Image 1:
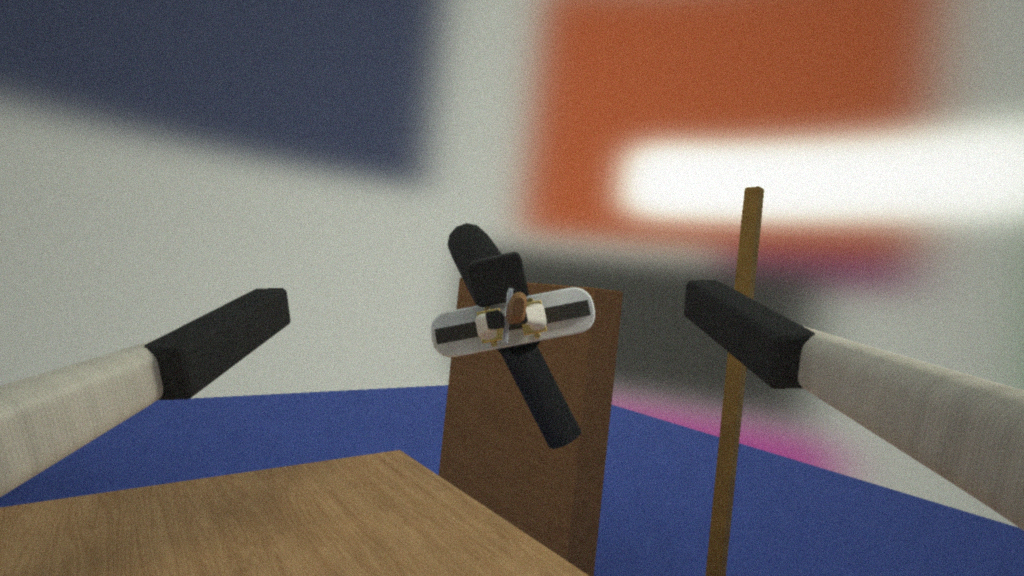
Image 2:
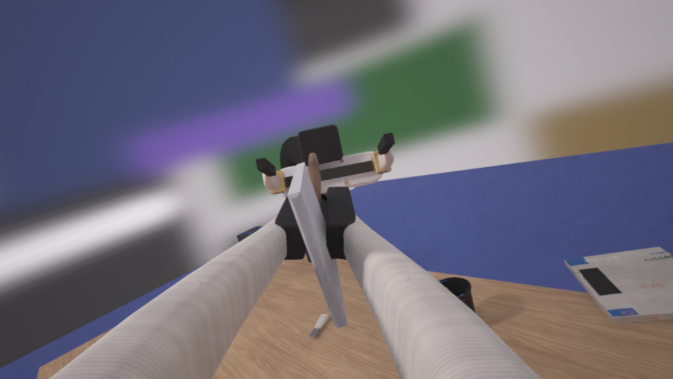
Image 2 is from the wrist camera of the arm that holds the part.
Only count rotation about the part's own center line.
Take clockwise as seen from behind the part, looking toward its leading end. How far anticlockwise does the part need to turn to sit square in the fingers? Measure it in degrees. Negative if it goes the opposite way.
-17
